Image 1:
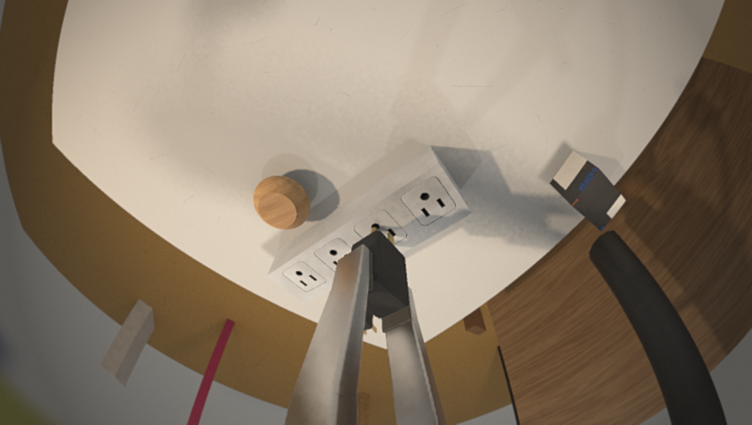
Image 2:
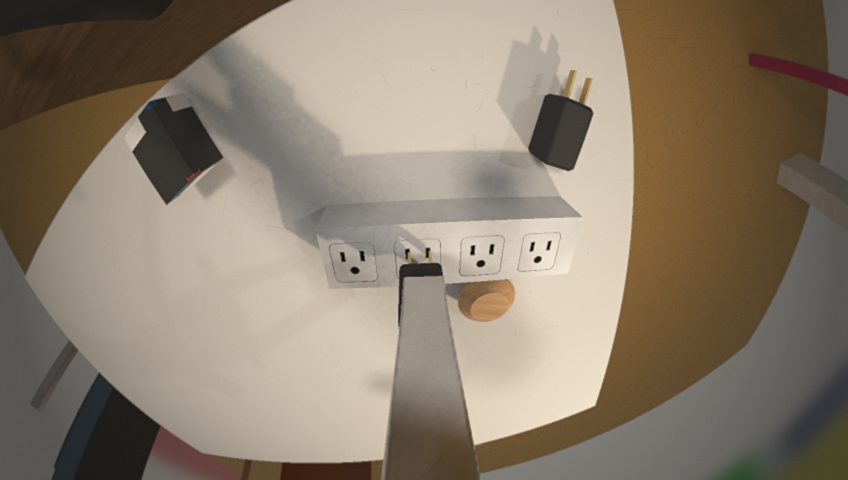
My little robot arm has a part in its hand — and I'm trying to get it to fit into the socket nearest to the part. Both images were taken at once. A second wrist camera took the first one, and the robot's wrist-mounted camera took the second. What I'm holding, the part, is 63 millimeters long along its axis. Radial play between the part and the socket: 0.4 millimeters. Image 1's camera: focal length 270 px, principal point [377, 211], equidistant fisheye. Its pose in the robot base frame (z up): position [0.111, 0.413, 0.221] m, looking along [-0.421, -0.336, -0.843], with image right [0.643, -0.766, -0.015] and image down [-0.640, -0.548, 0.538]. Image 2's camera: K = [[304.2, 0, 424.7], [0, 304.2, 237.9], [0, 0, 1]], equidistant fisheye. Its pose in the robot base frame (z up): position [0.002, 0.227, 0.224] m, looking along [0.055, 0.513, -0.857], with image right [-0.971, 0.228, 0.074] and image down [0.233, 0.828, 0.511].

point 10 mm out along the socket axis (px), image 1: [380, 240]
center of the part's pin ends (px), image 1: [379, 235]
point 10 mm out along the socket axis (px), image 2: [418, 269]
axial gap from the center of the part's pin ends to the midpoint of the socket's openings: 0.26 cm
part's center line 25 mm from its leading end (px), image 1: [378, 257]
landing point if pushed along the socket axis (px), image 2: [419, 260]
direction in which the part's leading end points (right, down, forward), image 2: [-0.05, -0.55, 0.84]
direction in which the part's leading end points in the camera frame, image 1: [0.02, -0.50, 0.87]
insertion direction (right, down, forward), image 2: [-0.07, -0.51, 0.86]
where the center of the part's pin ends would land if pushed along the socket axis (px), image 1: [379, 232]
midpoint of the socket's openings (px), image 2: [418, 260]
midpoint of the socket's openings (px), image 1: [380, 232]
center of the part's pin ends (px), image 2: [420, 262]
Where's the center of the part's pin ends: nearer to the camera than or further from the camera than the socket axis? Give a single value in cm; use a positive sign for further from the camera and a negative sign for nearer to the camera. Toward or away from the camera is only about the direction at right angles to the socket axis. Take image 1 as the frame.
0.07
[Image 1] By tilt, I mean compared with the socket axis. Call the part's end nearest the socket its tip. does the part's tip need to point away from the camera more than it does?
no
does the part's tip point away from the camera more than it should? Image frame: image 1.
yes
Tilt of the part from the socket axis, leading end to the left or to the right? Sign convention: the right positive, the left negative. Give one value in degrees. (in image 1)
0.2
